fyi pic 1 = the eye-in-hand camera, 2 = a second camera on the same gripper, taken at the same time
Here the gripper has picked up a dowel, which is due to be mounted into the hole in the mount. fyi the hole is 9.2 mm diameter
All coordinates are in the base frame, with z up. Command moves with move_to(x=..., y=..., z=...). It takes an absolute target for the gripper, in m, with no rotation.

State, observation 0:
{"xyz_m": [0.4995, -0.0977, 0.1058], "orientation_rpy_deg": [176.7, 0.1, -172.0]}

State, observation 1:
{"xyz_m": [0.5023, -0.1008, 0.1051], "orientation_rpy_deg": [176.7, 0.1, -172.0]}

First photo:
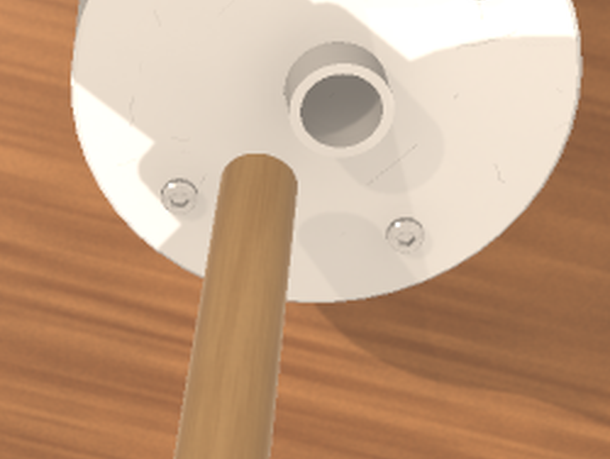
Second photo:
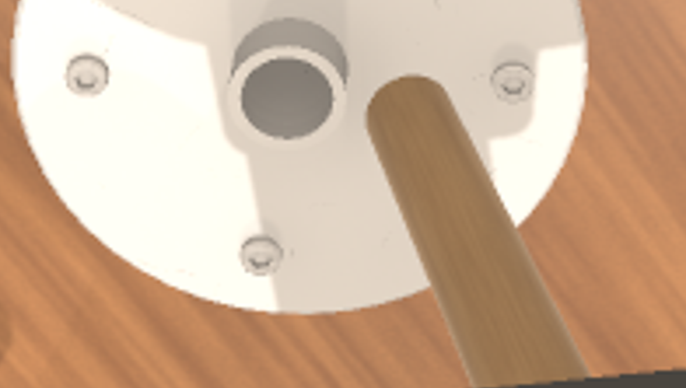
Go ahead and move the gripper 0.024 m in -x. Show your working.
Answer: Now at [0.5023, -0.1008, 0.1051]
Move by [-0.0240, 0.0000, 0.0000]
x: 0.5023 - 0.0240 = 0.4783
y: -0.1008 + 0.0000 = -0.1008
z: 0.1051 + 0.0000 = 0.1051
=> move_to(x=0.4783, y=-0.1008, z=0.1051)

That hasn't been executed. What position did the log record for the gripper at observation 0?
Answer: [0.4995, -0.0977, 0.1058]

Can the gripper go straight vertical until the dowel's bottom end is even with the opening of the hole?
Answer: move_to(x=0.5023, y=-0.1008, z=0.1021)
